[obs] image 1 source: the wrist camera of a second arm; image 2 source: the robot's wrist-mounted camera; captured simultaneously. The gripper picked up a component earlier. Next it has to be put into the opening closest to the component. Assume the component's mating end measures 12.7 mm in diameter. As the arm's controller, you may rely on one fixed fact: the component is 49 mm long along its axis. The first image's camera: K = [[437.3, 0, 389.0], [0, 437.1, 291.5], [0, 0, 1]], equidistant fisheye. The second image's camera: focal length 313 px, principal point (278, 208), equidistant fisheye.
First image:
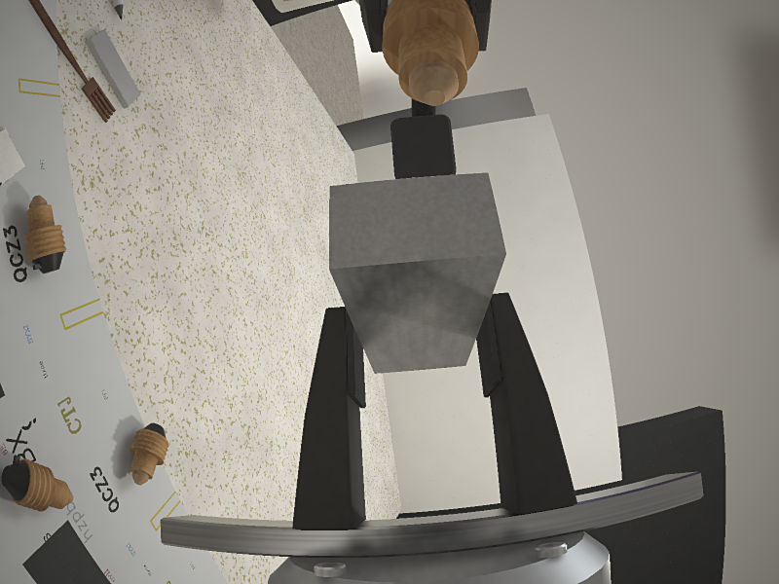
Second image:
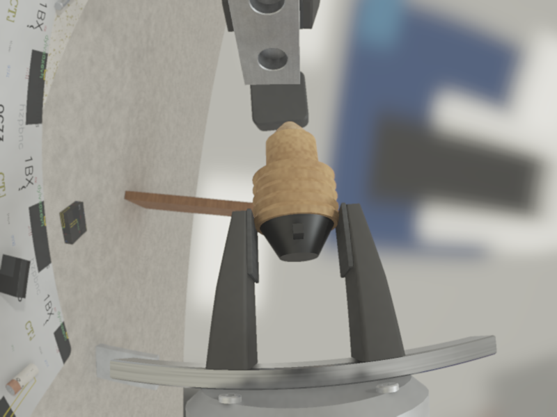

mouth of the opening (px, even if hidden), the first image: (418, 227)
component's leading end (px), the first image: (434, 98)
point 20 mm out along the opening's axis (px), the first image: (409, 152)
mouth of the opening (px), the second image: (272, 59)
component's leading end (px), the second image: (289, 126)
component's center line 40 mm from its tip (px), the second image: (297, 229)
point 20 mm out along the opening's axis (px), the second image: (270, 91)
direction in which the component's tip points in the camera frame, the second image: [-0.04, -0.92, 0.39]
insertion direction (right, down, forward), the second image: [0.04, -0.92, 0.38]
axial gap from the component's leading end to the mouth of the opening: 38 mm
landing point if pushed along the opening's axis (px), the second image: (290, 59)
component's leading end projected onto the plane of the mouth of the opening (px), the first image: (458, 224)

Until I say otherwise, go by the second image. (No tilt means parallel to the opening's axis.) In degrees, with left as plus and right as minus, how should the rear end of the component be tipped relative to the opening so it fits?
+5°

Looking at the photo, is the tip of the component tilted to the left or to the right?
To the left.

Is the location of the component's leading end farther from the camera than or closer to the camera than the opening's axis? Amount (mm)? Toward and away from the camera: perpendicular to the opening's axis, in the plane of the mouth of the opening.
closer, 1 mm

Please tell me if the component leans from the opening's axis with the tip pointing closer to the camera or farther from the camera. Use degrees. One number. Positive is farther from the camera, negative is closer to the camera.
1
